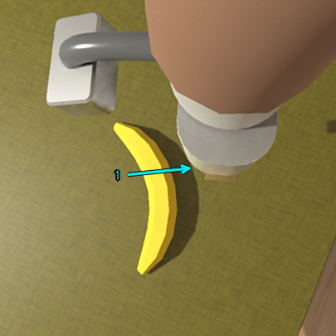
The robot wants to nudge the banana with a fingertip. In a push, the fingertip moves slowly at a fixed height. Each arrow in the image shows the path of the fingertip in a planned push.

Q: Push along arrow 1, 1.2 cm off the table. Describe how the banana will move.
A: It slides, and turns clockwise by about 40° (seen from above).

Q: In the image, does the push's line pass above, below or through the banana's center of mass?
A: Above it

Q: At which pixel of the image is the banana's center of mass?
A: (153, 190)

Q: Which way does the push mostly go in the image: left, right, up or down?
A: right

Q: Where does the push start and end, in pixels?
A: From (128, 174) to (188, 168)
